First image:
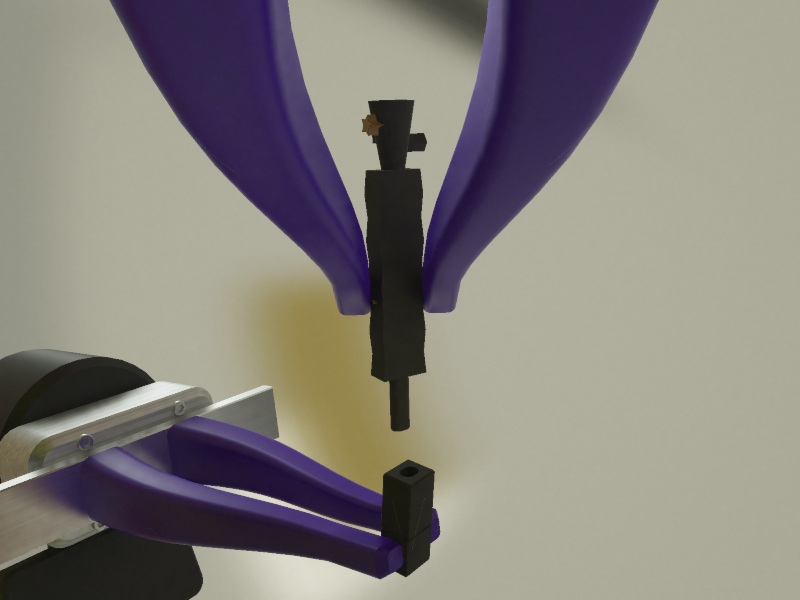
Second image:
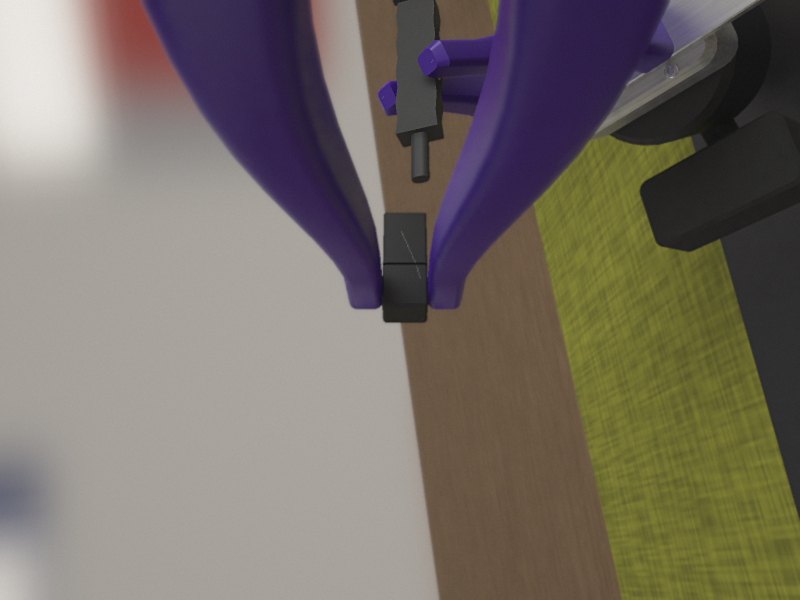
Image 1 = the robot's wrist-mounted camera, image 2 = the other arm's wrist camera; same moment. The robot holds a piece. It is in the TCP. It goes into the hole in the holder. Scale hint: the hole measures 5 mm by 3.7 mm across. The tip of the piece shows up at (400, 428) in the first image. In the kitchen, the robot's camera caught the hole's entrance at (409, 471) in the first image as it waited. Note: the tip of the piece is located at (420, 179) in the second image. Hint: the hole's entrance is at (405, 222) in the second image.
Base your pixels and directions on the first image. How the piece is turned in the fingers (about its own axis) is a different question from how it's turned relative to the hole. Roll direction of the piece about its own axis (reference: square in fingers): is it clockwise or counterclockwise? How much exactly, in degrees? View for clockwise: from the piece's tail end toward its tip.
Counterclockwise, 32 degrees

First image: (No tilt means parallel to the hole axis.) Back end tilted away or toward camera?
away

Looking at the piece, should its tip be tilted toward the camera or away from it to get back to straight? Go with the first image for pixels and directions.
away

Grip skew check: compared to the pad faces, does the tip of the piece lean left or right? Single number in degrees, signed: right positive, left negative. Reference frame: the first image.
0

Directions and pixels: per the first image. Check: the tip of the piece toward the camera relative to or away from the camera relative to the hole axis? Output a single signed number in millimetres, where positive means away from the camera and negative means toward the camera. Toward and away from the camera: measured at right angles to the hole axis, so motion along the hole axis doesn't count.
-2.7

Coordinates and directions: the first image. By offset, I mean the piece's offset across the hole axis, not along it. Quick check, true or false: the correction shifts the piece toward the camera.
False

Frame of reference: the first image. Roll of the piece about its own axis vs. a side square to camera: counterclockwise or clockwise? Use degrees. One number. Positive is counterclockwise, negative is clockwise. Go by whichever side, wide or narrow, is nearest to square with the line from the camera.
+32

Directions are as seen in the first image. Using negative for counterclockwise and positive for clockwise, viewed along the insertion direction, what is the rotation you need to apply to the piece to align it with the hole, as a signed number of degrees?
-20°

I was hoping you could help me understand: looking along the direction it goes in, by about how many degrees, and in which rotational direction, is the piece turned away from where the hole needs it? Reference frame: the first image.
20° clockwise

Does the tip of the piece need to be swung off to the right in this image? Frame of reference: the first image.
No.

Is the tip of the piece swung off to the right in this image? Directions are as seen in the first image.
Yes.
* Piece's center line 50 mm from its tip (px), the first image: (393, 199)
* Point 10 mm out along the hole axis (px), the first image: (411, 431)
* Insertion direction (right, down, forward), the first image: [-0.04, 0.96, 0.27]
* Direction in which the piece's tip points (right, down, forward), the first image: [0.02, 0.98, 0.21]
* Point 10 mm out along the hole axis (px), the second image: (405, 187)
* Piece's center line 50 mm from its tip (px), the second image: (418, 22)
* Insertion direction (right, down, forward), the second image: [0.00, 0.86, -0.51]
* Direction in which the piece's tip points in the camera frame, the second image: [0.00, 0.90, -0.43]
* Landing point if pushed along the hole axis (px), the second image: (421, 221)
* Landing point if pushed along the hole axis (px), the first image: (398, 477)

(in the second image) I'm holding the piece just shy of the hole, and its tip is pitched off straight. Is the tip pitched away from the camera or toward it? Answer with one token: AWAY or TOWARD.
AWAY
